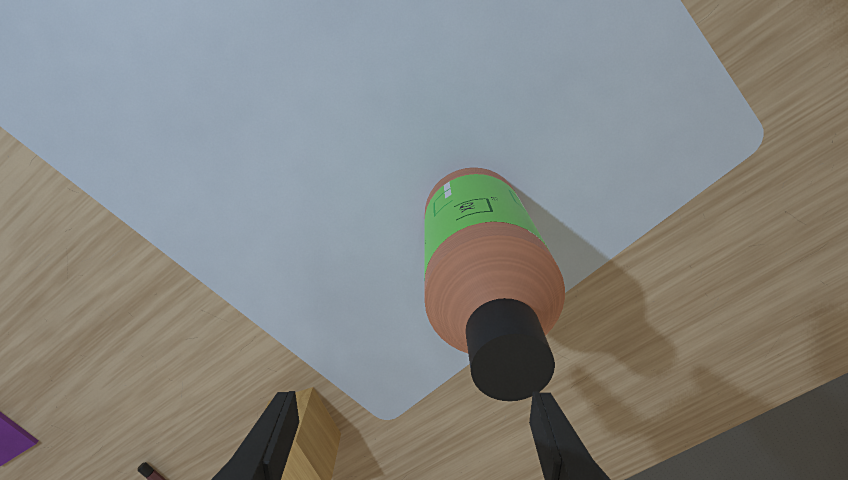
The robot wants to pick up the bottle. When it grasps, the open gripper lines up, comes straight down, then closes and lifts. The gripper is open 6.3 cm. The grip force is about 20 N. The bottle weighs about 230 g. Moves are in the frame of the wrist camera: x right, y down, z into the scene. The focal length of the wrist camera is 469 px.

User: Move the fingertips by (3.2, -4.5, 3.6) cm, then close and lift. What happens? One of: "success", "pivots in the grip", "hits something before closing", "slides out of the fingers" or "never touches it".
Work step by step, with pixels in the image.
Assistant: Open fingertips: (416, 239) and (597, 239)
Their height above the table: 12.5 cm
Way in: clear.
Between the pads: nothing. They close 1.7 cm to the side of it.
Answer: never touches it

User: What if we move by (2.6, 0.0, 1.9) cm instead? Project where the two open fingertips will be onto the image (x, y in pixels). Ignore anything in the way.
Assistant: (398, 384) and (600, 384)

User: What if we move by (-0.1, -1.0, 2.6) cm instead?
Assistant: (315, 348) and (508, 348)

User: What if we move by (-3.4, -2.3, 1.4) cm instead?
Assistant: (195, 311) and (405, 312)

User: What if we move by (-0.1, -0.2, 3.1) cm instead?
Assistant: (320, 367) and (507, 368)

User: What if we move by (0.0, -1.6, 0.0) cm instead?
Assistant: (297, 345) and (530, 345)

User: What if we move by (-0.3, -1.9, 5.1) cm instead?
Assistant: (326, 308) and (493, 309)
